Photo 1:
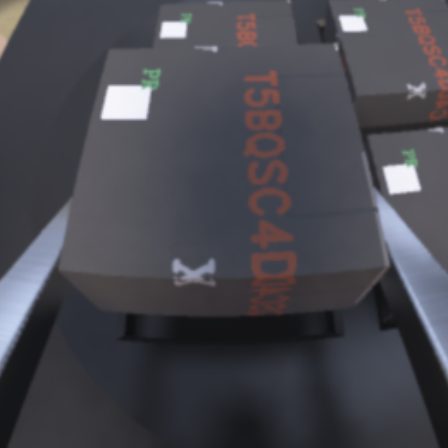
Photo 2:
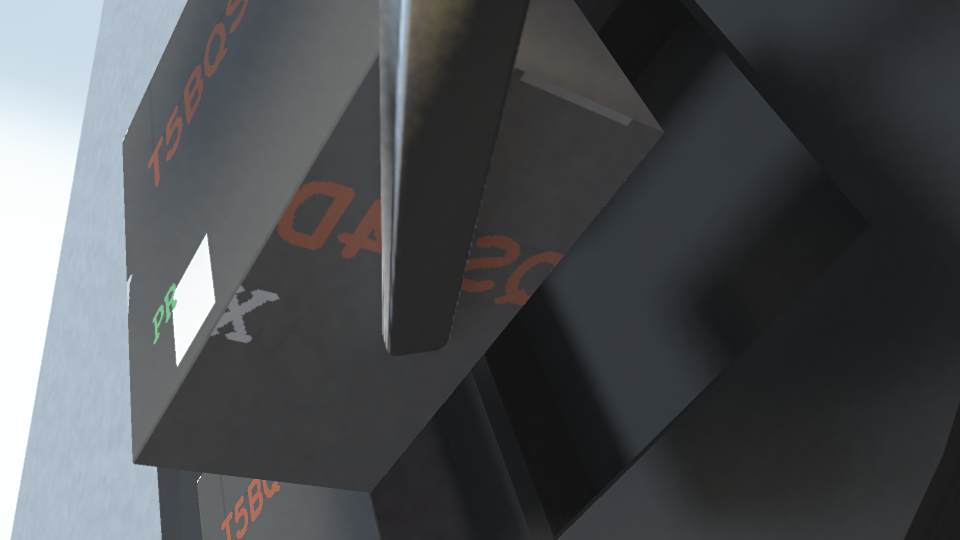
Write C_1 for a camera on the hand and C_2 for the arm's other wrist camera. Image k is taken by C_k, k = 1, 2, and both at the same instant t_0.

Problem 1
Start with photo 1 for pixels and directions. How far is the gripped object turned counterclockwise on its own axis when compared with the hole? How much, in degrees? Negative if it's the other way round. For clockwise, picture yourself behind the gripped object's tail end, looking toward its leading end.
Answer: 0.0

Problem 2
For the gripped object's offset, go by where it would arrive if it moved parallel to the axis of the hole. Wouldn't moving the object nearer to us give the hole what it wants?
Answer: No

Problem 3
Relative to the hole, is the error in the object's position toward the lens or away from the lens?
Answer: Toward the lens

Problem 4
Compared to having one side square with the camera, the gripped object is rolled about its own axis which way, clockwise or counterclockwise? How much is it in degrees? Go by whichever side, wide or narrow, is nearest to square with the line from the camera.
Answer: Clockwise, 2.8°

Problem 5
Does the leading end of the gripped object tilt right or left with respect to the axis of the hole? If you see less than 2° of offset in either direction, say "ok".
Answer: ok

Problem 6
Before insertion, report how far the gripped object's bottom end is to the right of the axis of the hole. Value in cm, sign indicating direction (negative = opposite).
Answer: 0.03
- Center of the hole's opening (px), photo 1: [228, 244]
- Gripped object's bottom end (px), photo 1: [226, 207]
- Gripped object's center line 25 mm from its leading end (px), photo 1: [222, 152]
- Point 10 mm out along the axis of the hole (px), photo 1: [227, 231]
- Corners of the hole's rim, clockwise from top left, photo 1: [141, 164], [314, 159], [337, 331], [122, 334]
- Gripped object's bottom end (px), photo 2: [435, 173]
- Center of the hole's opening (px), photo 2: [592, 234]
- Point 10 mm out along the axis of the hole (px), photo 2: [538, 216]
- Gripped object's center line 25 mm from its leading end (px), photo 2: [248, 109]
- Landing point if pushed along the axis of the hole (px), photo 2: [596, 227]
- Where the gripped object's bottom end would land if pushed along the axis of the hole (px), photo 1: [229, 247]
